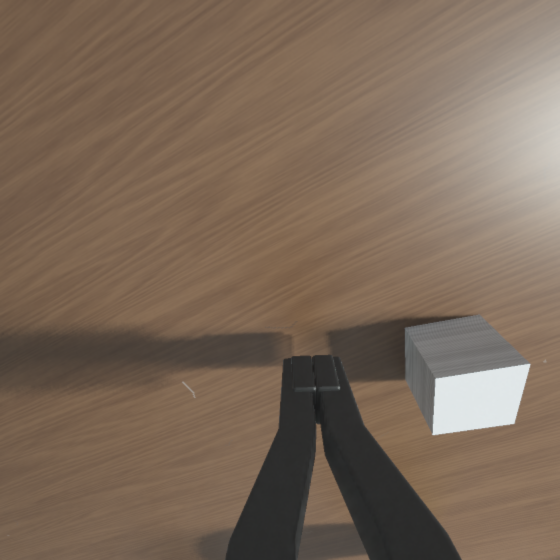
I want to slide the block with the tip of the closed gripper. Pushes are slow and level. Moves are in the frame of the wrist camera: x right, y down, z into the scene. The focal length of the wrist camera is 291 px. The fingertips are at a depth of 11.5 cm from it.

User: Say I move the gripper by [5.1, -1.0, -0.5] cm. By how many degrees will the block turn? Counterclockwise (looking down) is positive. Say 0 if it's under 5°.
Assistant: -39

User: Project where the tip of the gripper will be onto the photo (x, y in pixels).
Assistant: [447, 350]

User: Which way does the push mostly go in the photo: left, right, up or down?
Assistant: right

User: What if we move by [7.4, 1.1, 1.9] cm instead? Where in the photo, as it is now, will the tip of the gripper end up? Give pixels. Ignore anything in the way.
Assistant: [467, 383]

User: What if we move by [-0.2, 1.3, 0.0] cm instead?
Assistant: [305, 405]

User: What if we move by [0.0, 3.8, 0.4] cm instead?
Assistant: [310, 463]

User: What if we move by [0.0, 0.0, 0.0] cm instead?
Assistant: [311, 373]
